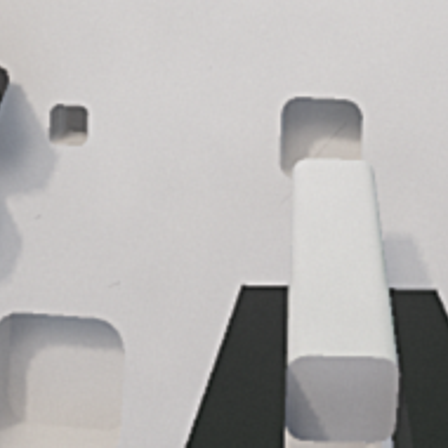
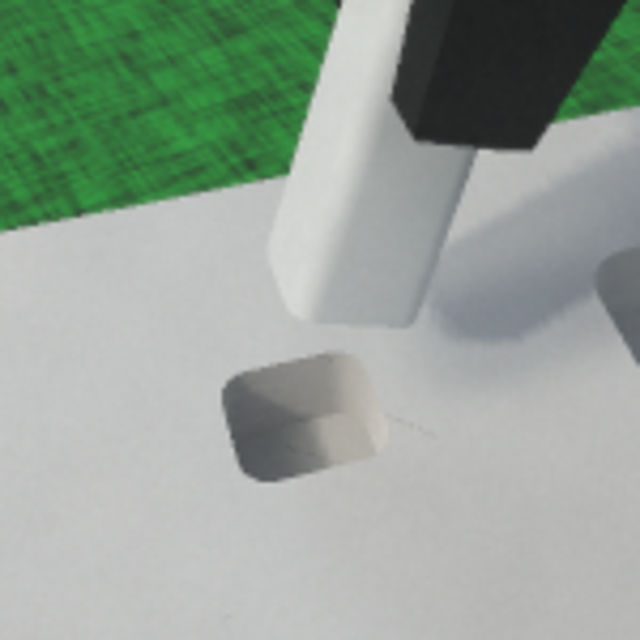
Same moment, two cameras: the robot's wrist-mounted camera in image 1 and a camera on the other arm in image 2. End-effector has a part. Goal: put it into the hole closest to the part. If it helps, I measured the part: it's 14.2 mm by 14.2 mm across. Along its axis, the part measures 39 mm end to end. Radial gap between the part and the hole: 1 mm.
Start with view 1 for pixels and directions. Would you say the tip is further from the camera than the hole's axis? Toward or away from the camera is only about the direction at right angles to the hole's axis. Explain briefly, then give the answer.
View 1: tip at [332, 194], hole at [320, 139]
View 2: tip at [340, 283], hole at [304, 414]
Let g be the gap along the axis, d the offset away from view 1's camera, and s the offset to the right in view 1
s ≈ 3.7 mm
In view 1 it looks 8.5 mm out along the axis: 0.26 g + 0.97 d - 0.04 s = 8.5
In view 2 it looks 12.8 mm out along the axis: 0.68 g + 0.05 d + 0.74 s = 12.8
Solving: g = 14.4 mm, d = 5.0 mm
=> Yes

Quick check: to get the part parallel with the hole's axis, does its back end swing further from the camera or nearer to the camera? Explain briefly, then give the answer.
Tip at [332, 194]
30 mm back along its center line: [338, 337]
If it were straight, that would be at [324, 267]
The difference has a component of 72.8 px further from the camera
At about 7.41 px/mm, that's 72.8 / 7.41 = 9.8 mm
Its back end leans asin(9.8 / 30) = 19° that way, so its tip points nearer to the camera
=> Nearer

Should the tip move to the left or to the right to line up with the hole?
Left
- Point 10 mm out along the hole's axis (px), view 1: [318, 154]
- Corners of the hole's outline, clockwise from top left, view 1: [281, 95], [363, 99], [360, 184], [278, 179]
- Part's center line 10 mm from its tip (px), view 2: [367, 203]
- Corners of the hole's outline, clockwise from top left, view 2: [214, 378], [357, 345], [397, 451], [245, 489]
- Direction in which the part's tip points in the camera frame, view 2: [-0.31, 0.86, 0.41]
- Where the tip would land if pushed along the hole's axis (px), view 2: [346, 382]
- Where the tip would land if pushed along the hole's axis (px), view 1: [335, 169]

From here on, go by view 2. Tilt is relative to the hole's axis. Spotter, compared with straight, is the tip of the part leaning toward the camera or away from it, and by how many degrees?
Toward the camera, 8°
